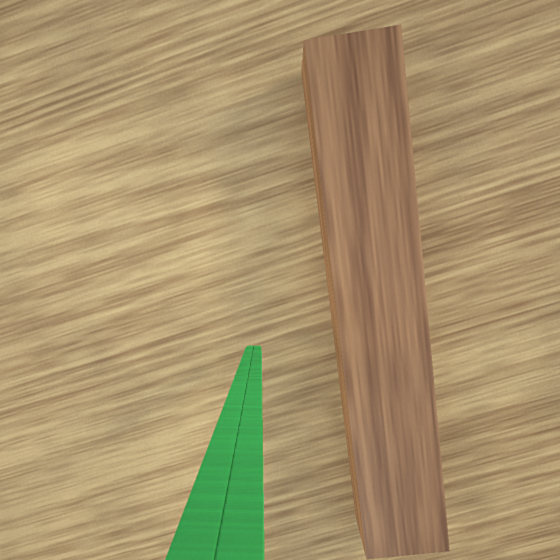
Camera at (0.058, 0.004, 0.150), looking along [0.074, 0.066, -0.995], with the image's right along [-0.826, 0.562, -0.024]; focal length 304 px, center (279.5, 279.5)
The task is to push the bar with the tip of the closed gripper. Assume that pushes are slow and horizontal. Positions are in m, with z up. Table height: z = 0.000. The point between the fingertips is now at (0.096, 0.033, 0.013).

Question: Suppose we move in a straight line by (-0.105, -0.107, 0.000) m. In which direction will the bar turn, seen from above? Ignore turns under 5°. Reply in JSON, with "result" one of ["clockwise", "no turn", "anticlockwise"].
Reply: {"result": "no turn"}

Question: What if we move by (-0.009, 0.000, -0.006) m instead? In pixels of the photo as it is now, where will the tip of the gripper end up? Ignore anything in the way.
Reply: (270, 334)

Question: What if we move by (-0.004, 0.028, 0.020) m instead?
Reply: (296, 414)
